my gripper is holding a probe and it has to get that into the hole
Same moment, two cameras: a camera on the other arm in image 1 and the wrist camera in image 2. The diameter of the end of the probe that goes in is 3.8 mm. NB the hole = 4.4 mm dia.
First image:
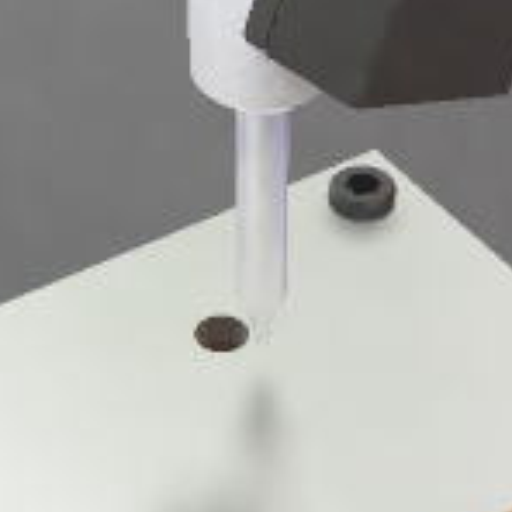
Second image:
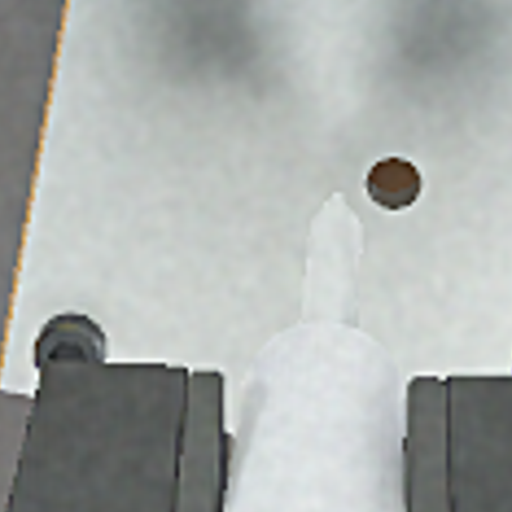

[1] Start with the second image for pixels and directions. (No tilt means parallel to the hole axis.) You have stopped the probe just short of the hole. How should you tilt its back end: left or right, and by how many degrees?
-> Right, 2°
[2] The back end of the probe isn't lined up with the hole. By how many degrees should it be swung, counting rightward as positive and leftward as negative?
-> +2°
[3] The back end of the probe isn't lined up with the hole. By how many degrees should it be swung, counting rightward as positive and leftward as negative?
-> +2°
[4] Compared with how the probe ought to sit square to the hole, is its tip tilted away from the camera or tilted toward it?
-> Away from the camera
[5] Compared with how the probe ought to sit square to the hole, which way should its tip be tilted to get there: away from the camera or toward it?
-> Toward it
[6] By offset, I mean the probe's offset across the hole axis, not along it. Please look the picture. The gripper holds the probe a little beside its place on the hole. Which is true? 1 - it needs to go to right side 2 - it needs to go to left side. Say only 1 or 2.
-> 1
